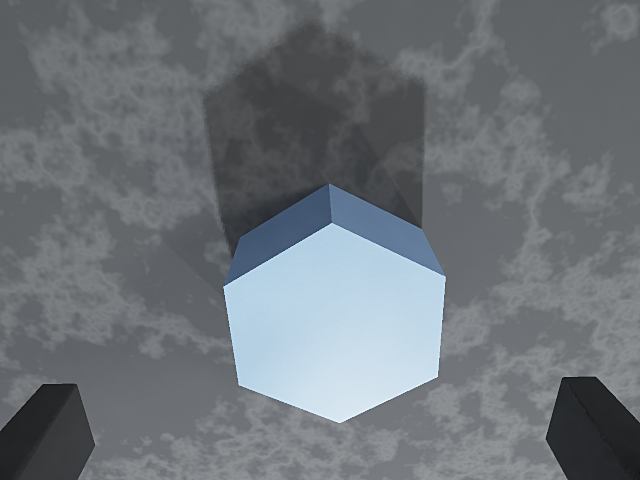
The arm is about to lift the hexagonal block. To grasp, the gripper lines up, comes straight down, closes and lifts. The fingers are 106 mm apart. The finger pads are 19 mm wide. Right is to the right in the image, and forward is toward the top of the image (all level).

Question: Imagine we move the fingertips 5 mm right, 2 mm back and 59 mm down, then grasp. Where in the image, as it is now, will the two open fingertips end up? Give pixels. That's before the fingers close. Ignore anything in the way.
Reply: [178, 289] and [488, 285]

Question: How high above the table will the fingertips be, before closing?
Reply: 32 mm

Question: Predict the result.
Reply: It's held firmly, and lifts cleanly.
